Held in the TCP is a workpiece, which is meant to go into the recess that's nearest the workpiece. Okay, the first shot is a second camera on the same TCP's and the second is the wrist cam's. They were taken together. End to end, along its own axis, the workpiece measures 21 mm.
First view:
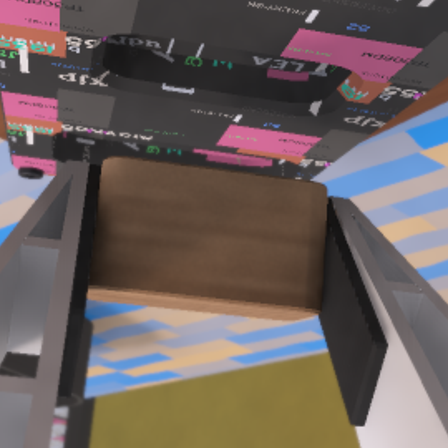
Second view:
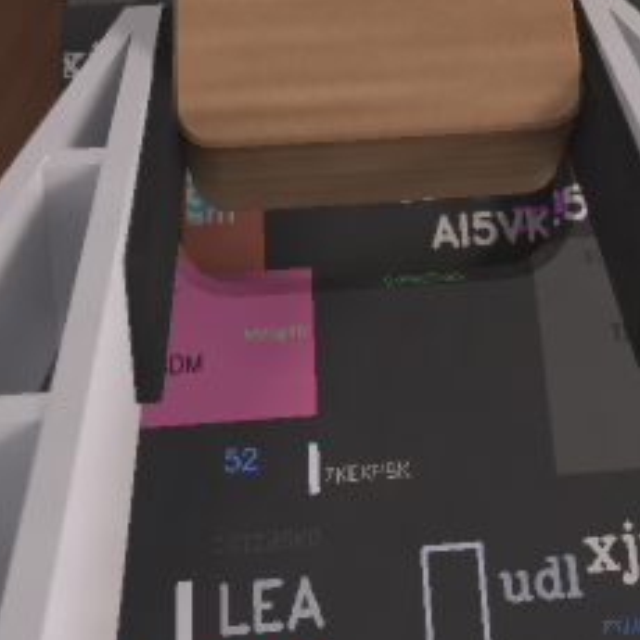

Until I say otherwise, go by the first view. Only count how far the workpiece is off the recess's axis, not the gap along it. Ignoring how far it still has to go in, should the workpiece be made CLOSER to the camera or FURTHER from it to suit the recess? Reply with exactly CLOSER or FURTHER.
FURTHER

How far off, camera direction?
1.3 mm too close to the camera.
